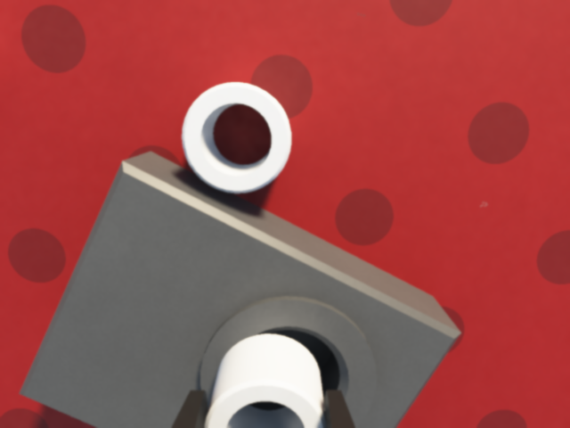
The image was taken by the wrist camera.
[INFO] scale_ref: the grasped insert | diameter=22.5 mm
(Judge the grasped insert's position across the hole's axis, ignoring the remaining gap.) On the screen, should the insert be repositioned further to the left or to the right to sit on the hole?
It should be repositioned further to the right.
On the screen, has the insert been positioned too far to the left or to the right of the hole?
It has been positioned too far to the left.
